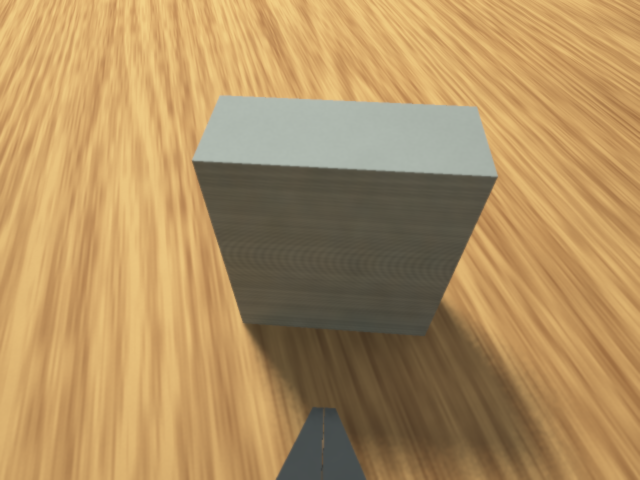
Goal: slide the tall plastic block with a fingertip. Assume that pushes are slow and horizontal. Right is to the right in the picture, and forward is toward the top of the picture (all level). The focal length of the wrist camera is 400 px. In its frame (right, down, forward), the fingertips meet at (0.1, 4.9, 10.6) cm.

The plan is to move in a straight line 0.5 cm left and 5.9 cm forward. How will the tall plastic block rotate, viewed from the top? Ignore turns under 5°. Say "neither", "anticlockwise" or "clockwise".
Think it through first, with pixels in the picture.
The push goes from (323, 424) to (307, 248).
In the picture, it goes mostly up.
The center of mass is at (338, 234). Projected to the push's height, it's at (335, 278).
The push's line passes left of the center of mass.
Pushing up, left of the center of mass, turns it clockwise.
Answer: clockwise

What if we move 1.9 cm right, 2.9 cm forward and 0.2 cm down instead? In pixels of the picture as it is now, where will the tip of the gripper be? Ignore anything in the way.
(383, 328)

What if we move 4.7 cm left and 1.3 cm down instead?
(162, 436)
